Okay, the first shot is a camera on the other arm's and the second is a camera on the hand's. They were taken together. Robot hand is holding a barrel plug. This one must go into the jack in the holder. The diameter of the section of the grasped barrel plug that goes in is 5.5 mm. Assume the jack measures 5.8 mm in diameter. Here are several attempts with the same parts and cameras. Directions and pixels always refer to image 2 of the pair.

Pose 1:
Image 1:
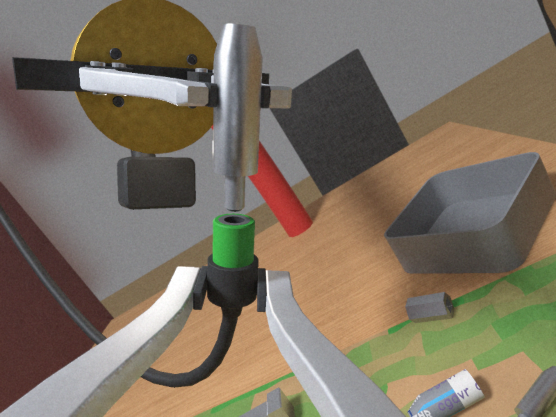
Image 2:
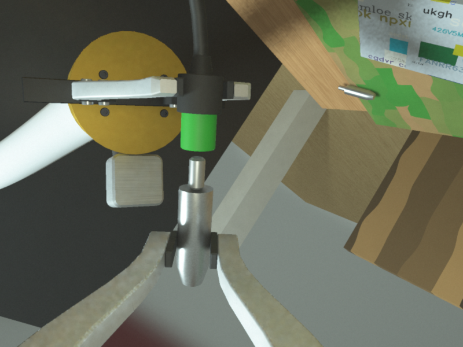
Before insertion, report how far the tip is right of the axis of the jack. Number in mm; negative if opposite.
0.0
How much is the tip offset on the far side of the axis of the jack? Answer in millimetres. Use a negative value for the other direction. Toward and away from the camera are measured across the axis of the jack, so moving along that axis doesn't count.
-0.1
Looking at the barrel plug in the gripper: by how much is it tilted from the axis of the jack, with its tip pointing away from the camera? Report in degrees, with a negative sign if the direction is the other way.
0
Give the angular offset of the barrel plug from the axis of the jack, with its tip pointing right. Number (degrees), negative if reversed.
0
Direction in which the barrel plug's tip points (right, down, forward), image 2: [0.07, -0.97, -0.23]

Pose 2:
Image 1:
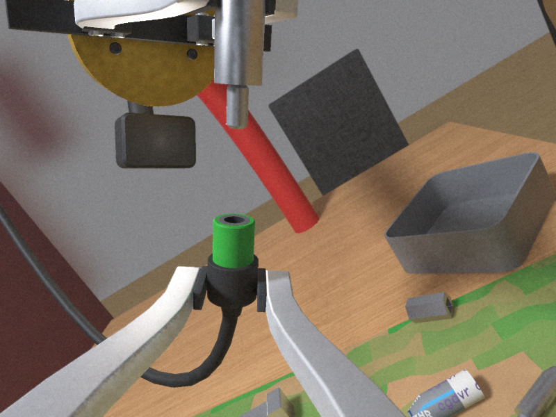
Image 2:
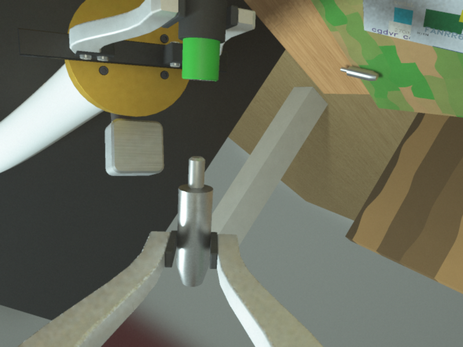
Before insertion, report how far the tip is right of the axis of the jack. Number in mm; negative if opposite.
0.0
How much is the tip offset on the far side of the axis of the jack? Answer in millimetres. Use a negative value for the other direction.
0.0
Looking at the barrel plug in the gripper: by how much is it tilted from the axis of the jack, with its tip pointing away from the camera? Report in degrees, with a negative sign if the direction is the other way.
0
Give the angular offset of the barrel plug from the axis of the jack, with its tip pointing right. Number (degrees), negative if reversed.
0
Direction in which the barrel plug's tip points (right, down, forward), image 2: [0.06, -0.97, -0.23]

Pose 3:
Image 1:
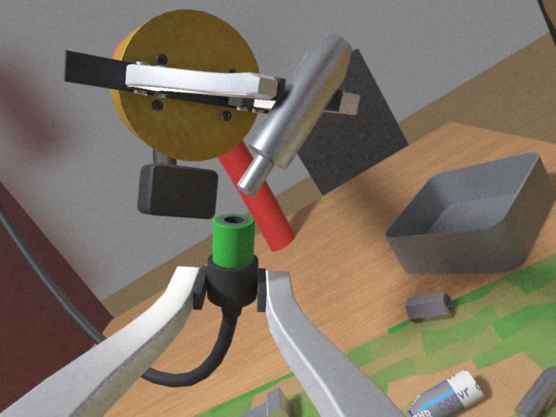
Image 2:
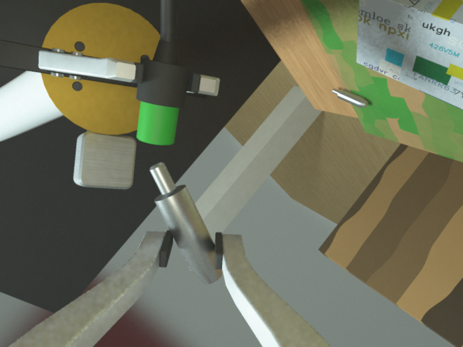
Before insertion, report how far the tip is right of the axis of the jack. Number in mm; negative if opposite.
+1.2
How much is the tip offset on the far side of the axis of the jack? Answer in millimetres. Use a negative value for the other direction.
+5.7
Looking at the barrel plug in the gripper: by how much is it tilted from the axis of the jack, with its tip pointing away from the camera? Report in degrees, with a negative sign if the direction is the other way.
+8
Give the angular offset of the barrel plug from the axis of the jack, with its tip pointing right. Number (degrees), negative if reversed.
-34
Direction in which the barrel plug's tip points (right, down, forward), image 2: [-0.40, -0.89, -0.22]

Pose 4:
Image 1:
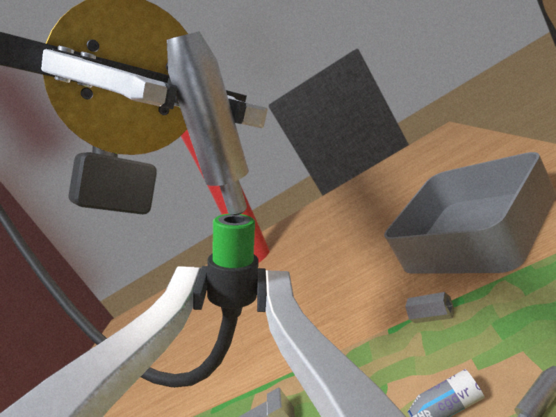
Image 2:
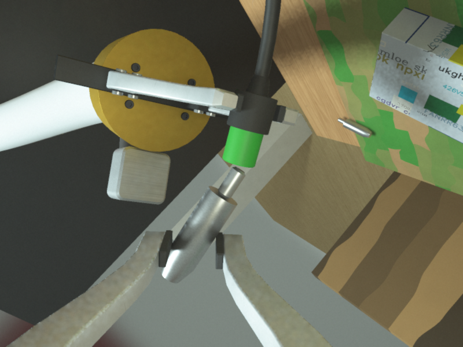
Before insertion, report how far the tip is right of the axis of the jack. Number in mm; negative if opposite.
+1.2
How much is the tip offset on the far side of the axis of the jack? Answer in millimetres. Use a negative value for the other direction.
0.0
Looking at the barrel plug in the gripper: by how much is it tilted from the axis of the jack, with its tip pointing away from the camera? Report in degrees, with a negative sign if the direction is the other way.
+4
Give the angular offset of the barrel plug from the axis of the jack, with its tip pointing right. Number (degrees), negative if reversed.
+18
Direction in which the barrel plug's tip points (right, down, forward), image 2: [0.54, -0.83, -0.13]
